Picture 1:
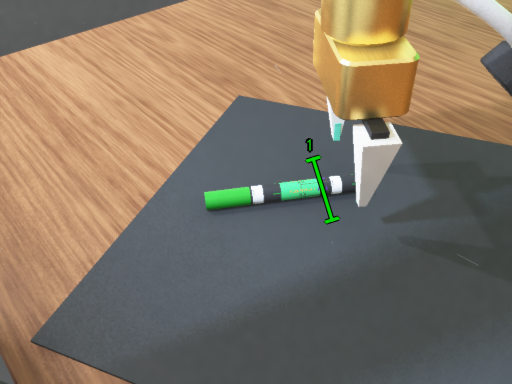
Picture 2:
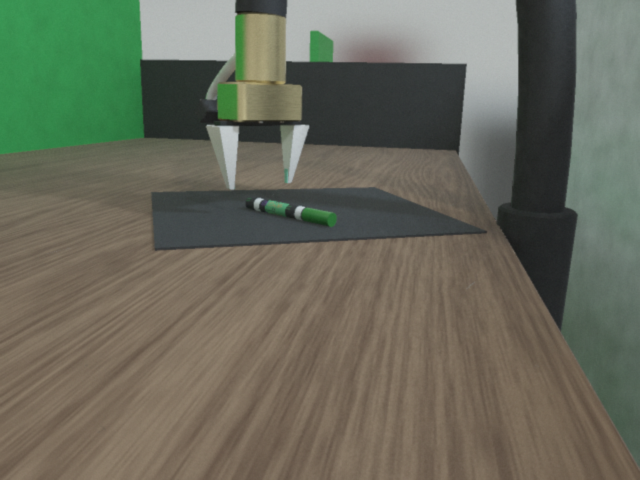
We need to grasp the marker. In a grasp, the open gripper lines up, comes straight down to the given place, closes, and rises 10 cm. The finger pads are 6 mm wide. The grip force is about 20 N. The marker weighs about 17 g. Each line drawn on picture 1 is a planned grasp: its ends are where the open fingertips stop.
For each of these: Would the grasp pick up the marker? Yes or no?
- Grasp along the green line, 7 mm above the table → Yes
